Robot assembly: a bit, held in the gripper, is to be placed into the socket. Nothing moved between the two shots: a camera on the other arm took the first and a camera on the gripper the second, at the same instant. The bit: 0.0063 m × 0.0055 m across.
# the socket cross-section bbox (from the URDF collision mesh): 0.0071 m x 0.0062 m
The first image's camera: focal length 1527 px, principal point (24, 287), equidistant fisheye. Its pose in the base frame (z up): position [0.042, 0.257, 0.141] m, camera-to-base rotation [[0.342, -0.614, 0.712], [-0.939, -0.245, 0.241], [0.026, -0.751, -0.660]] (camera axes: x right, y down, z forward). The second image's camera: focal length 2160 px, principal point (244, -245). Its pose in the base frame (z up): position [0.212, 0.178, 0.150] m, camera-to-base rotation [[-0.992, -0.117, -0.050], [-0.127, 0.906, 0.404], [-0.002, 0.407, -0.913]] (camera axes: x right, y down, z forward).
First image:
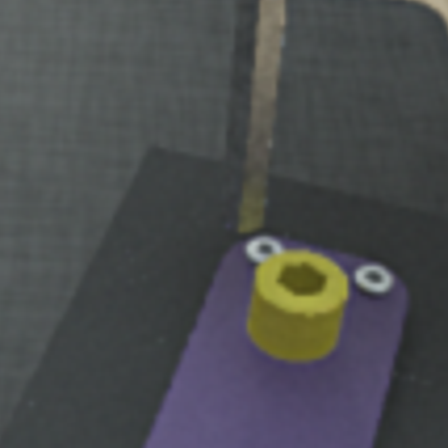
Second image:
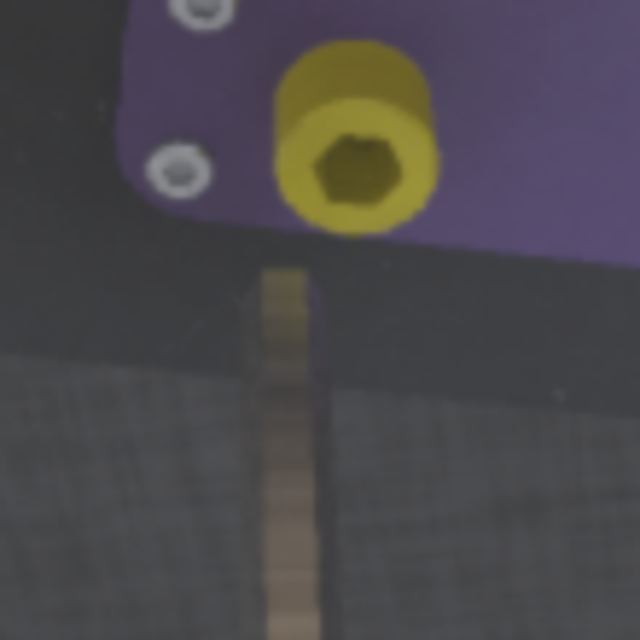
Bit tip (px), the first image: (241, 220)
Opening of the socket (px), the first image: (302, 279)
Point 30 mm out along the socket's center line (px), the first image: (338, 81)
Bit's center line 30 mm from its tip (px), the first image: (260, 18)
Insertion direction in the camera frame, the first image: [-0.03, 0.75, 0.66]
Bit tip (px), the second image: (283, 297)
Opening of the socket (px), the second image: (358, 170)
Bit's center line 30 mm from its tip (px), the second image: (291, 620)
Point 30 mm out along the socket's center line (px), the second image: (380, 455)
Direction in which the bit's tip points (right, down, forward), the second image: [0.00, -0.44, 0.90]
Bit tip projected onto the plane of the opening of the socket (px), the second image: (282, 269)
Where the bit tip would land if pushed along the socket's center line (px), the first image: (238, 241)
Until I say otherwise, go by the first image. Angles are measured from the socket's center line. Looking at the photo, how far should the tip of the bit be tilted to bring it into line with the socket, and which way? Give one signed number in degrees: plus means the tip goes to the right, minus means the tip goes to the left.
-2.1°
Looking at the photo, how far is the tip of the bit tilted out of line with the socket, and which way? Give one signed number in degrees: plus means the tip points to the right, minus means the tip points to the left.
2.1°
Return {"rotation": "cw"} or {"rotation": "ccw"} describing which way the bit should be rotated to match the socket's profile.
{"rotation": "cw"}
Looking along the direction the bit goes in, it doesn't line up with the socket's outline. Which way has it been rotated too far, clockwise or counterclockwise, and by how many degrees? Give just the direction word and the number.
counterclockwise 7.3
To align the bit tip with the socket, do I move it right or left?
Right
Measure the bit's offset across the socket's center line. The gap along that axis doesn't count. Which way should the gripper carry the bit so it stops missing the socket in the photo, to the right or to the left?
It should carry it to the right.
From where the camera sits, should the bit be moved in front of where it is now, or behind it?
in front
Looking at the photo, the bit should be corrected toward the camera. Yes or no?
Yes
